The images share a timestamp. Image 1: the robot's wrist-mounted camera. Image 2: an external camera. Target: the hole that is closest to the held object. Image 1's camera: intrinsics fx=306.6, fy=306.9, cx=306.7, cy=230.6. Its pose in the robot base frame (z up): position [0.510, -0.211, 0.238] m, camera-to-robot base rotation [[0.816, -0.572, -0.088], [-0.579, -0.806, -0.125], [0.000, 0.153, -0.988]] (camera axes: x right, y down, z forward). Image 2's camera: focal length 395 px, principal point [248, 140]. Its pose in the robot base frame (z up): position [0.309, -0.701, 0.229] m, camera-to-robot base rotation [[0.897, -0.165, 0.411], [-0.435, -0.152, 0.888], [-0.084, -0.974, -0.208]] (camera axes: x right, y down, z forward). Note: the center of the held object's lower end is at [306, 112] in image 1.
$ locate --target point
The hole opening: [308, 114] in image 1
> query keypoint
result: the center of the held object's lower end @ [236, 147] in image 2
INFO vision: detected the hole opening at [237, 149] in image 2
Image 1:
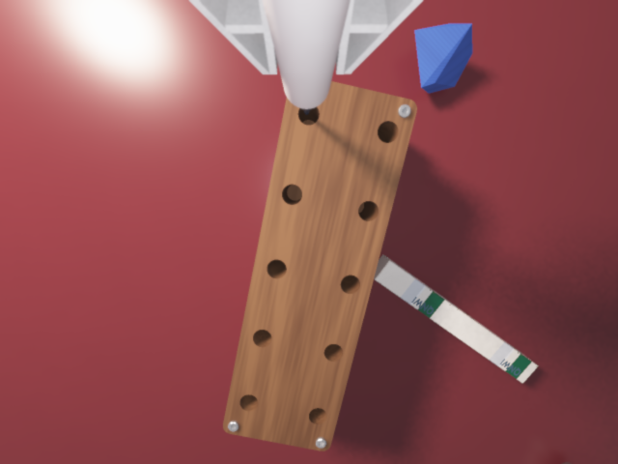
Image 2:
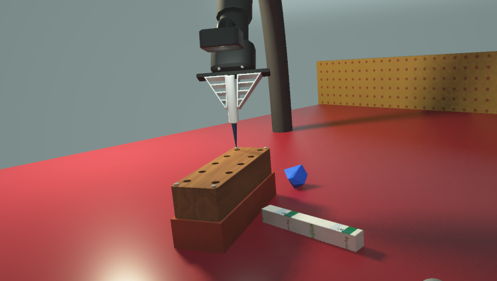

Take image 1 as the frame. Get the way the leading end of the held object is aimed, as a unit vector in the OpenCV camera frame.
[0.00, -0.15, 0.99]
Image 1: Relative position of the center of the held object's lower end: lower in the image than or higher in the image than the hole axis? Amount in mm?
0 mm
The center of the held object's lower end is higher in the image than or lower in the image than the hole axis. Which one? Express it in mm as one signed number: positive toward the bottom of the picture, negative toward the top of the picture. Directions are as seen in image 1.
0
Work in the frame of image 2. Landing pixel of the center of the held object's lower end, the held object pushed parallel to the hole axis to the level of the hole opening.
[236, 149]
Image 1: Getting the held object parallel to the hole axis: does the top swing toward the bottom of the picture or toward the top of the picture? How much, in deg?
0°
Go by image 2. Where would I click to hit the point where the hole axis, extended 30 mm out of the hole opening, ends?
[235, 129]
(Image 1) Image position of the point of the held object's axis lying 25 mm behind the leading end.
[306, 96]
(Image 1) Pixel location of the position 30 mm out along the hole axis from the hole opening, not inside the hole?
[309, 94]
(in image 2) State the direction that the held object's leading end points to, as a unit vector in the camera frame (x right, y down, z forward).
[0.08, 0.97, 0.21]
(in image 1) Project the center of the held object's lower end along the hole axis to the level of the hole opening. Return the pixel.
[306, 114]
